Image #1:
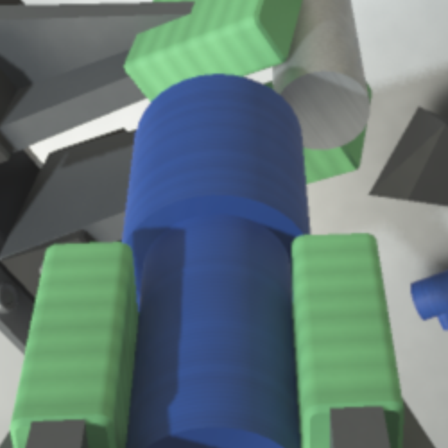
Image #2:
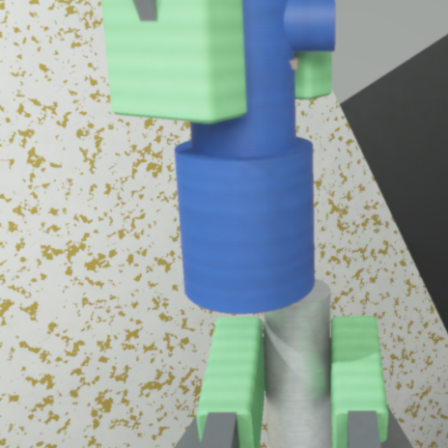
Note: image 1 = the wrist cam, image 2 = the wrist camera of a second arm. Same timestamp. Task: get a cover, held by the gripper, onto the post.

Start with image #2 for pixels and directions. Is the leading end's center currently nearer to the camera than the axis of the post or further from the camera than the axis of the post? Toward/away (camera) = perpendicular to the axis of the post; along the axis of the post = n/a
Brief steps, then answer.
Image #2: leading end at (250, 284), post at (296, 290)
Image #1: leading end at (219, 142), post at (322, 111)
Let g be the gap along the axis, d the offset away from image #2's camera, and s the offset to the right in image #2
s ≈ -8.0 mm
In image #2 it looks 1.2 mm out along the axis: 0.91 g + 0.42 d + 0.02 s = 1.2
In image #1 it looks -13.7 mm across the axis (right is positive): 0.88 d + 0.47 s = -13.7
Solving: g = 6.7 mm, d = -11.3 mm
Answer: Nearer
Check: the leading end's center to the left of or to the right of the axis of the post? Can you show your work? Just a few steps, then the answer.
Leading end at (250, 284), post at (296, 290)
Gap along the axis ≈ 6.7 mm
Pushed straight on, it lands at (252, 321)
Its miss has a component of 44.9 px to the left
Scale that way ≈ 5.6 px/mm
Offset = 44.9 / 5.6 = 8.0 mm
Answer: Left
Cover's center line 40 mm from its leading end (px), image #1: (215, 386)
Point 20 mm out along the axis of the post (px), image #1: (333, 208)
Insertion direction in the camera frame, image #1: [-0.05, -0.49, 0.87]
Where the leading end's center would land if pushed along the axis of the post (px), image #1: (219, 112)
